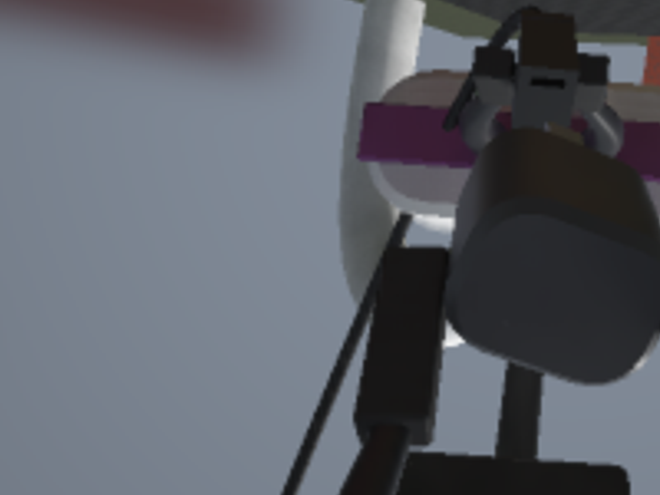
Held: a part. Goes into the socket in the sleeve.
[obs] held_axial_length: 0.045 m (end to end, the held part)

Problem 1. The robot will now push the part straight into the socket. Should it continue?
Not yet. Swing the part's back end 2° to the left and 16° further from the camera, pivoting on its tip. Turn it 17° anticlockwise, as seen from its back end. Move the part 0.06 cm to the left and 0.29 cm further from the camera. Then guide it straight in.
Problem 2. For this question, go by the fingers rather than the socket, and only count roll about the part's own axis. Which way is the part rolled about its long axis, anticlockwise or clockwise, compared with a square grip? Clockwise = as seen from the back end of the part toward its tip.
clockwise
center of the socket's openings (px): (543, 109)
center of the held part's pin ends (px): (547, 161)
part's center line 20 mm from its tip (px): (553, 211)
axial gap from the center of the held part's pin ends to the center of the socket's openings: 2.00 cm
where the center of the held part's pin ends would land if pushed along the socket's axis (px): (546, 97)
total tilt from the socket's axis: 16°
